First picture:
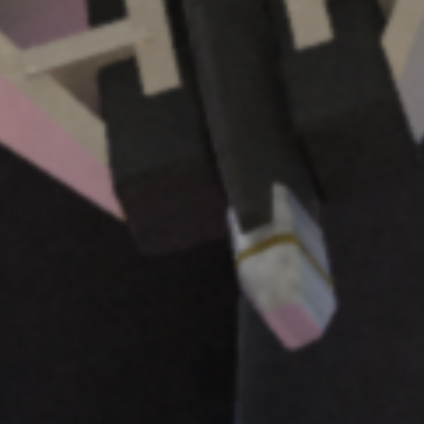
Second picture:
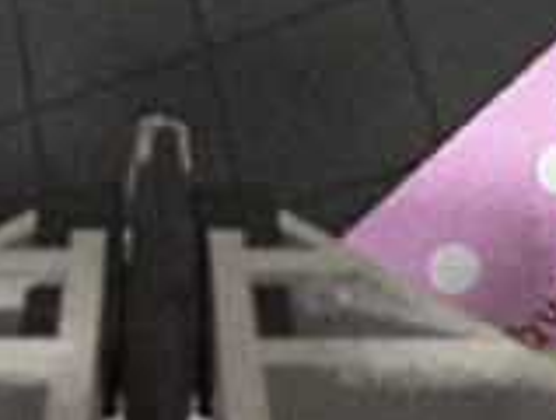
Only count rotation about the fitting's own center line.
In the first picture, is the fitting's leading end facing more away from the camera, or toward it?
toward
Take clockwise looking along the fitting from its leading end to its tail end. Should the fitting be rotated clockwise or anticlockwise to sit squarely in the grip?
clockwise
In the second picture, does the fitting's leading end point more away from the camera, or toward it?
away
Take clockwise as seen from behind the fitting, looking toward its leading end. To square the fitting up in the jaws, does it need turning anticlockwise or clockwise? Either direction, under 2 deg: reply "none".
anticlockwise
